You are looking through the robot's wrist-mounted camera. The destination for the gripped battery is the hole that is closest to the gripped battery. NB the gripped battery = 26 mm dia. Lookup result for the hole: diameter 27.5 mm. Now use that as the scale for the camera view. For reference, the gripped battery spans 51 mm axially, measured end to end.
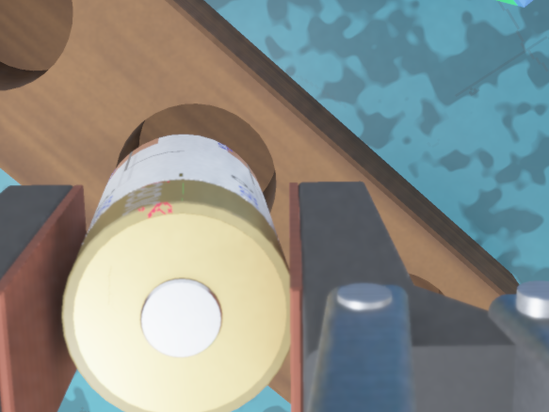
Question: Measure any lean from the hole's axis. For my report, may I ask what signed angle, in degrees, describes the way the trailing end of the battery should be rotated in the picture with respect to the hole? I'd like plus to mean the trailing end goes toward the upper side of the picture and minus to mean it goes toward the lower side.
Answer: -2°
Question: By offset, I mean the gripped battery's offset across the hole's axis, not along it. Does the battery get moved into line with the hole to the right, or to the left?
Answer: right
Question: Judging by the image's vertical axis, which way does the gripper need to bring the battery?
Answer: Up
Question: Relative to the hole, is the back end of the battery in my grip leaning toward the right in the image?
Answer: Yes
